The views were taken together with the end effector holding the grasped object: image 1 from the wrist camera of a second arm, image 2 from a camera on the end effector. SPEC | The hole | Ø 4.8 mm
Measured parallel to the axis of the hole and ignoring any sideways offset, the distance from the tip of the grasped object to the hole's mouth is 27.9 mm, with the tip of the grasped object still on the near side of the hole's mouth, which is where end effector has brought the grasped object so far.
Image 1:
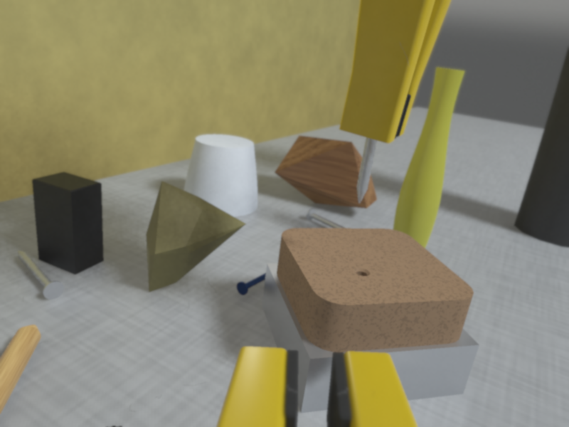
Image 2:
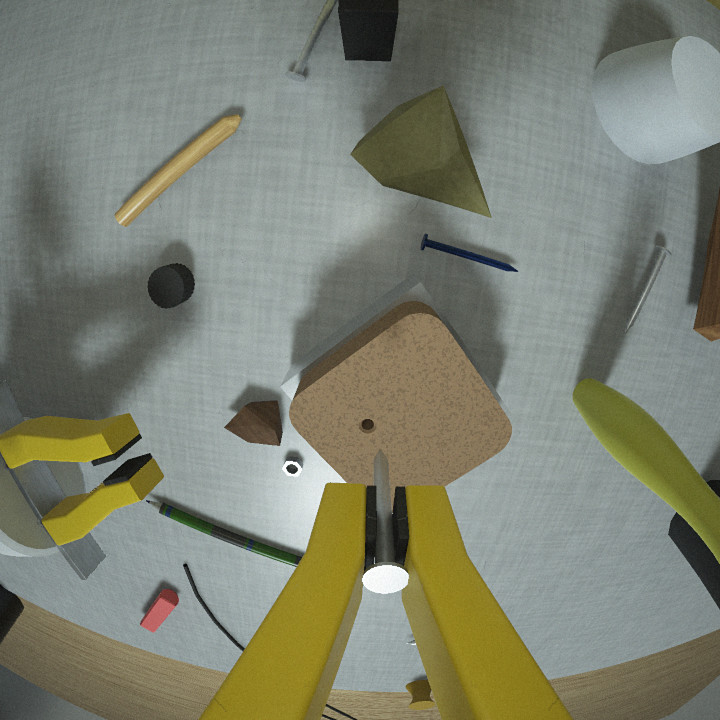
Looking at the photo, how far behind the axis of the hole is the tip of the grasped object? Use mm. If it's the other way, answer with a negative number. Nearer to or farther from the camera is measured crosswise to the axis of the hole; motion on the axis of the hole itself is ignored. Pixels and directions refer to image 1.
4.9
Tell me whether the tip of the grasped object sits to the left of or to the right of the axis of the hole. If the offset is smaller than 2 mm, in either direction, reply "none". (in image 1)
Left
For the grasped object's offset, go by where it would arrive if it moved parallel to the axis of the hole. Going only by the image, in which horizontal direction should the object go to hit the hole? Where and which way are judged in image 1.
Rightward
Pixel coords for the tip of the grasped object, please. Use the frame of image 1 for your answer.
(359, 203)
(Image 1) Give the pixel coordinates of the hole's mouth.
(361, 272)
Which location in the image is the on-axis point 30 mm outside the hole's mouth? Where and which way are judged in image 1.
(375, 204)
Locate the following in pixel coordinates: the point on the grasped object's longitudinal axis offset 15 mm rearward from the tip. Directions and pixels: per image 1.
(366, 167)
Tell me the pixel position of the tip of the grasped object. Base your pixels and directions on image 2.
(380, 449)
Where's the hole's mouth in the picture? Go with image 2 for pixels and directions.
(367, 425)
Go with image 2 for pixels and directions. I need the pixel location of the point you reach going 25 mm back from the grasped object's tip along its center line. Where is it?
(382, 501)
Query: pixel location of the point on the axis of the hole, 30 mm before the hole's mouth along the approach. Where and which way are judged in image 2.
(367, 472)
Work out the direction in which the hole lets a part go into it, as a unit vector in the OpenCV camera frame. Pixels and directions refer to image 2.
[0.02, -0.34, 0.94]
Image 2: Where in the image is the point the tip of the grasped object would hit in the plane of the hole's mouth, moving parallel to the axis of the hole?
(378, 408)
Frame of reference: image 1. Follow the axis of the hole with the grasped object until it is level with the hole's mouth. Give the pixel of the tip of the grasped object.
(347, 263)
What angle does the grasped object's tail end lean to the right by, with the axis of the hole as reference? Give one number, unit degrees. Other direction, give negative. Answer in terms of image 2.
0
